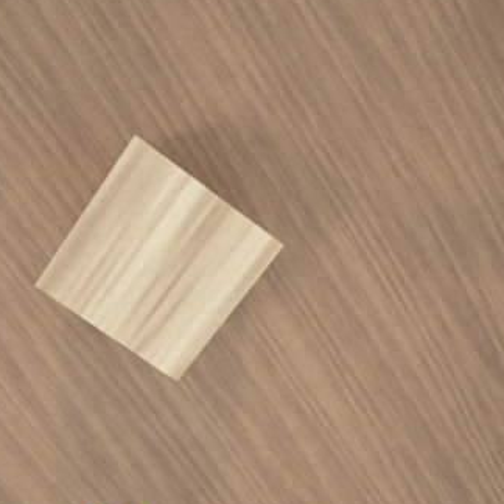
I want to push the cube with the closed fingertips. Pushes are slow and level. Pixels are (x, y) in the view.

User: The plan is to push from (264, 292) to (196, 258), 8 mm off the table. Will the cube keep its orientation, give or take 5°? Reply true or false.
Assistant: true
